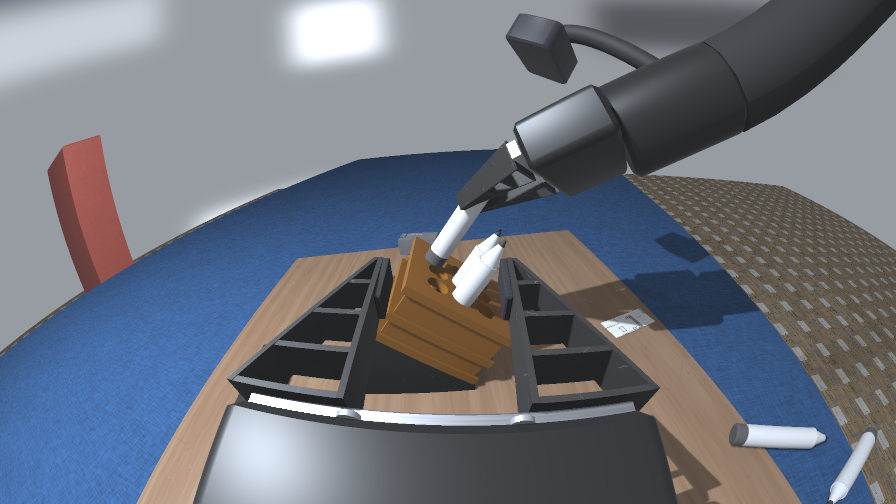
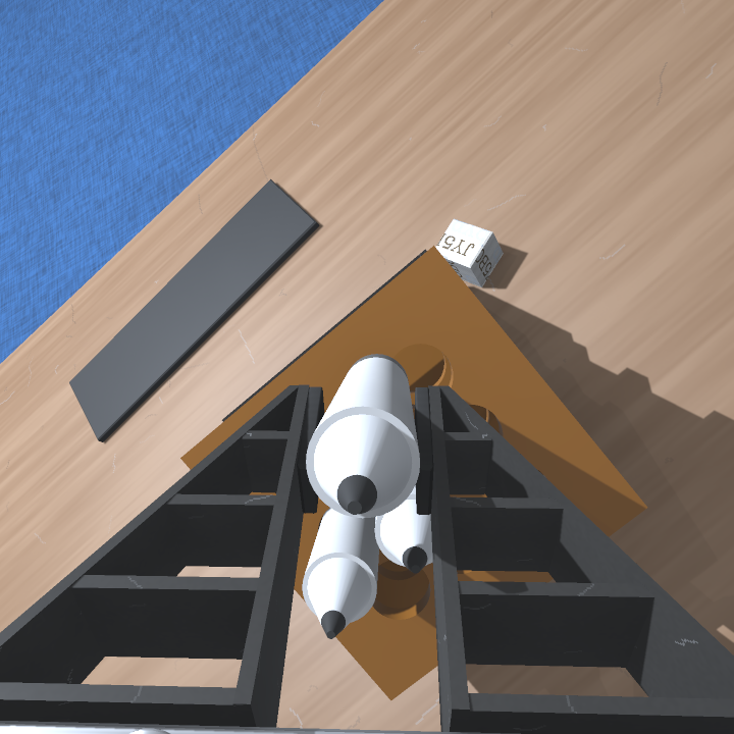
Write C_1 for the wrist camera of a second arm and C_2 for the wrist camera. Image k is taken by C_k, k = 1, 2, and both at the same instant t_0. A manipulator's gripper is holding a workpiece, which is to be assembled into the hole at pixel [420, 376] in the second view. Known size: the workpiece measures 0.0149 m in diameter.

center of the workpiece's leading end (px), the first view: [433, 262]
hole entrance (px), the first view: [439, 260]
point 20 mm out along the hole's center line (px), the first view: [453, 239]
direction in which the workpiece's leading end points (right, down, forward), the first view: [-0.53, 0.78, 0.34]
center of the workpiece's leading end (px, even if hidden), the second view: [377, 384]
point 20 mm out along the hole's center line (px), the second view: [423, 389]
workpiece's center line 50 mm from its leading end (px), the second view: [369, 428]
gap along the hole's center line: 0.7 mm
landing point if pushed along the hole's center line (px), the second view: [377, 384]
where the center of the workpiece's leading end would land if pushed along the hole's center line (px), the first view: [432, 262]
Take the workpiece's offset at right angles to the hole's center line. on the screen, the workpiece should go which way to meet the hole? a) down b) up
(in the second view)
b
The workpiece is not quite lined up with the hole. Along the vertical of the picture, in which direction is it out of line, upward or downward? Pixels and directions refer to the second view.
Downward
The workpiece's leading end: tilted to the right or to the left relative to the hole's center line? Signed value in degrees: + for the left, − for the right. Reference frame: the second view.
0.0
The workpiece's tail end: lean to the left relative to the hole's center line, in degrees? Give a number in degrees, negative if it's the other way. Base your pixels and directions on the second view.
0.0
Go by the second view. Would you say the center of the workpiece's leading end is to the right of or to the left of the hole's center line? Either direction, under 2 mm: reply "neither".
left
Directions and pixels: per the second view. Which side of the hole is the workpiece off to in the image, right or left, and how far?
Left, 10.2 mm
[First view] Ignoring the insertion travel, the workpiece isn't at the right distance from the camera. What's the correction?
Move it farther from the camera.
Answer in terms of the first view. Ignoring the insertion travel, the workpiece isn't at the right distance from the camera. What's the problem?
It's too close to the camera.
